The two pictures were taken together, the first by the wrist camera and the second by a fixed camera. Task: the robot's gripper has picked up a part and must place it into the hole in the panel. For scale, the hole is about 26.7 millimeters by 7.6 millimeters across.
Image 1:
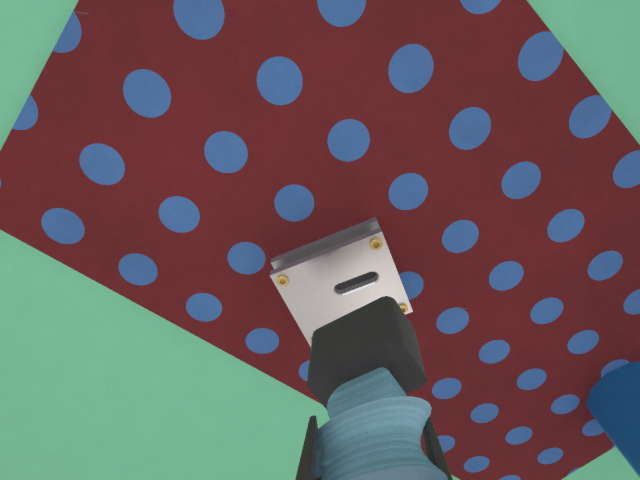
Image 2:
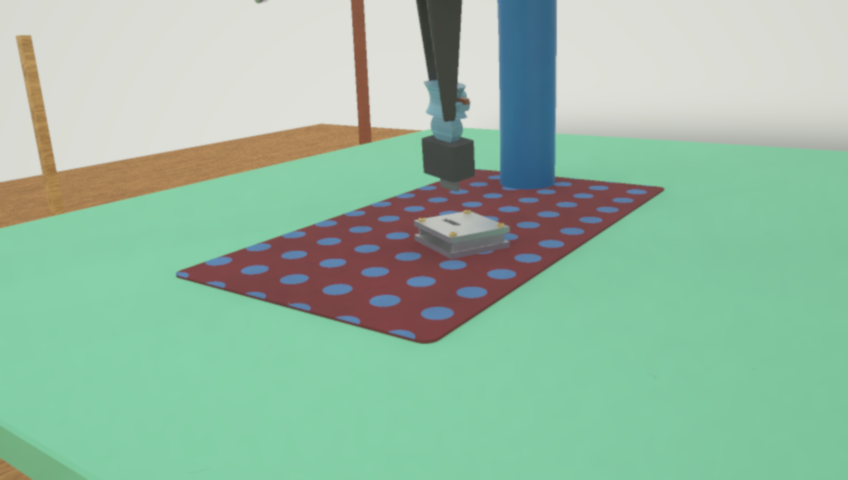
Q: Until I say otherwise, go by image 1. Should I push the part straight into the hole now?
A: Not yet. Tilt the part's rear end 6 deg right and 4 deg away from the camera, pivoting on its tip. Roll it 11 deg clockwise, as seen from its rear end. Shift the part 1 mm right and 2 mm away from the camera. Then guide it straight in.

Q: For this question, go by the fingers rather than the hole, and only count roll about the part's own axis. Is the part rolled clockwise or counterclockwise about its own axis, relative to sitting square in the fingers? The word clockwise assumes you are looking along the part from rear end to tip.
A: counterclockwise

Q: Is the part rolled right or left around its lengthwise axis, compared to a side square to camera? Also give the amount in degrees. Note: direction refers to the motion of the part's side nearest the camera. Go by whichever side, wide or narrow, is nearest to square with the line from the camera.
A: left, 28 deg
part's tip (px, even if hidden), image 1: [362, 316]
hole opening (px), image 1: [356, 283]
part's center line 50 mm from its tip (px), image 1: [366, 391]
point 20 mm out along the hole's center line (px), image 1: [361, 304]
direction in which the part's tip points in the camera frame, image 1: [0.06, -0.43, 0.90]
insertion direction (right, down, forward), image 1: [-0.06, -0.47, 0.88]
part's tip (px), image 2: [449, 188]
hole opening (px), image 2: [451, 221]
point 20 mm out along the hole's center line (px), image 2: [451, 200]
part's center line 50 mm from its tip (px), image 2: [447, 134]
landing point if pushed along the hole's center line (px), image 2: [450, 222]
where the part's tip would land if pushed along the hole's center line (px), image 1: [353, 282]

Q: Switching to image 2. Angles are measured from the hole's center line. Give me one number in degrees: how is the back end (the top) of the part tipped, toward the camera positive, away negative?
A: +7°

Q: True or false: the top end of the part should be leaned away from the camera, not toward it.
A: True
